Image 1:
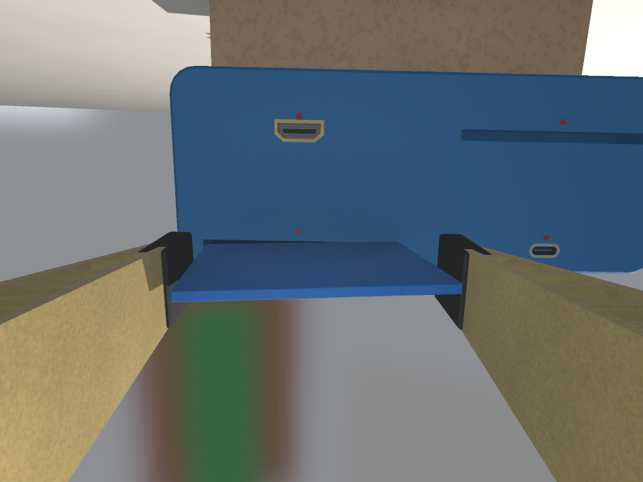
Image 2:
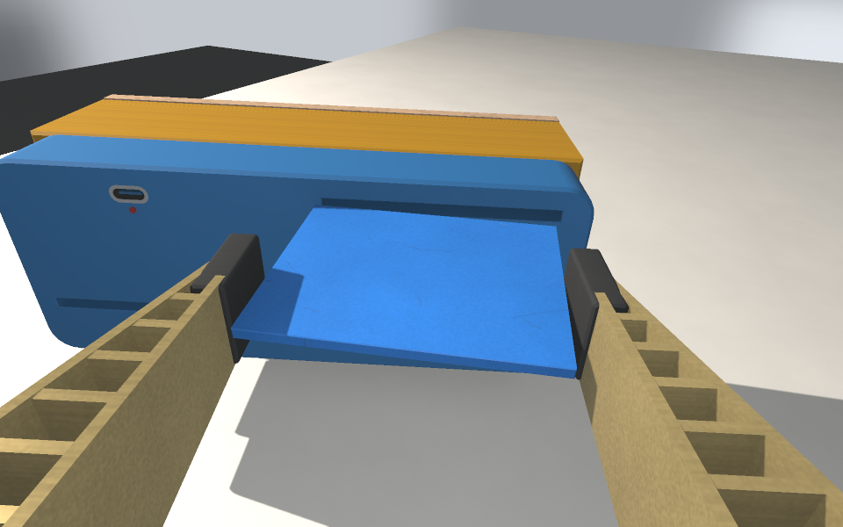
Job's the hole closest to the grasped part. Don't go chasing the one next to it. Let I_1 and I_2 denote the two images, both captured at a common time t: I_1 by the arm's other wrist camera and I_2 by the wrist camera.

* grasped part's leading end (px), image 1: (304, 246)
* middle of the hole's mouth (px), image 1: (298, 246)
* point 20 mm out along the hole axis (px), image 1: (295, 261)
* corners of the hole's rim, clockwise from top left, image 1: (203, 239), (392, 243), (391, 252), (203, 249)
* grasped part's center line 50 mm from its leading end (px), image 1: (320, 287)
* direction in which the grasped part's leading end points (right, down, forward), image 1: [-0.11, -0.18, 0.98]
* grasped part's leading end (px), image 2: (432, 219)
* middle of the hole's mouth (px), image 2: (441, 210)
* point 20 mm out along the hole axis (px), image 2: (441, 244)
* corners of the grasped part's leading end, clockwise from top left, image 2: (316, 204), (554, 225), (553, 234), (317, 212)
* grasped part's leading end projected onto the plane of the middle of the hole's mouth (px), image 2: (433, 213)
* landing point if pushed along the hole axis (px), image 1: (304, 243)

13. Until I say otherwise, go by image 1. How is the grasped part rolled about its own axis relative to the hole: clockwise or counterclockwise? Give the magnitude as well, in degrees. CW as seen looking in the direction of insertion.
counterclockwise, 0.6°

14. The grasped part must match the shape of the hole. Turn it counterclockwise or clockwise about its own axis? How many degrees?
clockwise, 0.6°

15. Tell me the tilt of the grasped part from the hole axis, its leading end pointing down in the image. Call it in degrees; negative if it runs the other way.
2.6

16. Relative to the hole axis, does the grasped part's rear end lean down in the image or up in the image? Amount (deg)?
up, 2.6°

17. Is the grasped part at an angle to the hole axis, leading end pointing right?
no

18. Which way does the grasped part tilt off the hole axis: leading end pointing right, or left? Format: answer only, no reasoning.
left

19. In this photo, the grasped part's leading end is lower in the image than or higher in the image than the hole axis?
higher

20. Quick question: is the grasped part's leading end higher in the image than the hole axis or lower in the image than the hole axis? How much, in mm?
higher, 0.9 mm
